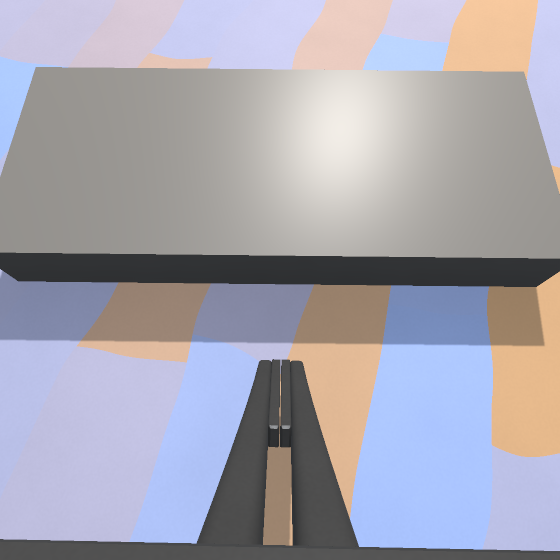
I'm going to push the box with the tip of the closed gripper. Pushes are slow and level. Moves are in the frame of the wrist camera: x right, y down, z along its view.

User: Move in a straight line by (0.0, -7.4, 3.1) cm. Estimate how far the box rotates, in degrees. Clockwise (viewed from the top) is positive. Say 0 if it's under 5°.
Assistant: 0

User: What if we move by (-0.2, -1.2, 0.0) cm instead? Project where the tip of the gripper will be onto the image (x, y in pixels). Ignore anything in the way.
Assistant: (275, 324)

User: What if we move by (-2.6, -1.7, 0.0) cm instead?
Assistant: (188, 307)

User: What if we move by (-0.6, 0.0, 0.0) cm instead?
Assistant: (259, 367)

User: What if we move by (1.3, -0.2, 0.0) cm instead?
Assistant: (327, 359)
